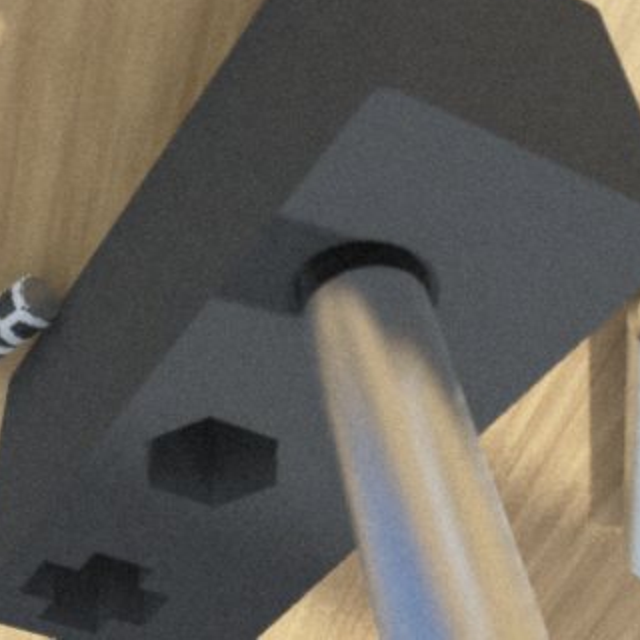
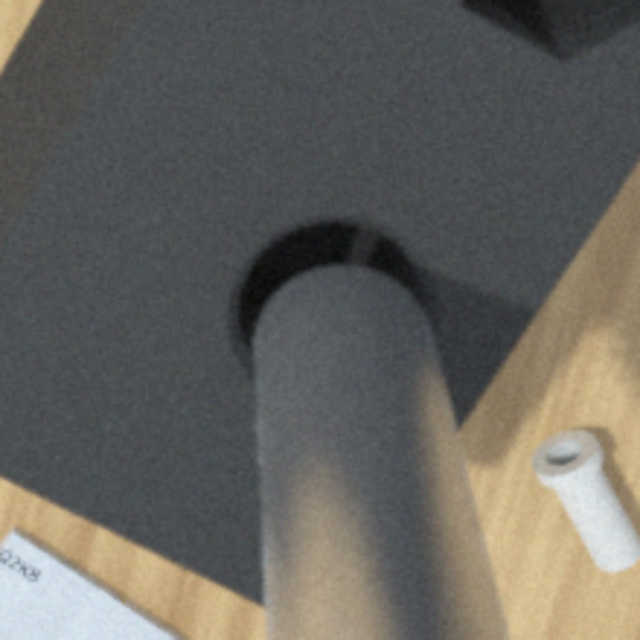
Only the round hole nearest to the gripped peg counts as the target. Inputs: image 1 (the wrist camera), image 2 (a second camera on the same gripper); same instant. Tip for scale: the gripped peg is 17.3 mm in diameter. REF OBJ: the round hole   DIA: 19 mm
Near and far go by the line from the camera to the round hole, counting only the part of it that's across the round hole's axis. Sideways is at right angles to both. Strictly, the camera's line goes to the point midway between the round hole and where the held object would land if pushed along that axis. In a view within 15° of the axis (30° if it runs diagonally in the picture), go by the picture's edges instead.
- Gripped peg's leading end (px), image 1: (362, 302)
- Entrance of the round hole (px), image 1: (362, 295)
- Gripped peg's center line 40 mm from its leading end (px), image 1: (439, 561)
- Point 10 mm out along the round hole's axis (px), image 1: (368, 350)
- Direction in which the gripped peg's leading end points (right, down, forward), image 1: [-0.14, -0.64, 0.76]
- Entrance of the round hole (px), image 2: (333, 314)
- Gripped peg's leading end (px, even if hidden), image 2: (341, 338)
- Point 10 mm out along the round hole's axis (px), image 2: (354, 359)
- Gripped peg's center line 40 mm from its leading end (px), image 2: (375, 565)
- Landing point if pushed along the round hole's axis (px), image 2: (336, 326)
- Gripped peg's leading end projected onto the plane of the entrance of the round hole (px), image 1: (360, 288)

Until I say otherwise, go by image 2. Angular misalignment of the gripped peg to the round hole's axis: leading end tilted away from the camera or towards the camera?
Away

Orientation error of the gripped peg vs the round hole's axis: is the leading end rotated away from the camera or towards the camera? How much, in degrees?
Away, 3°

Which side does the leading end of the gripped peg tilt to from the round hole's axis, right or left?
Right

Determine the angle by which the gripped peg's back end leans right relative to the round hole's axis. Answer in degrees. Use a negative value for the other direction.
-7

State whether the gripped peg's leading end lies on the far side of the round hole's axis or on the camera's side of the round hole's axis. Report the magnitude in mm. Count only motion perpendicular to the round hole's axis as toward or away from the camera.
Far side, 1.4 mm
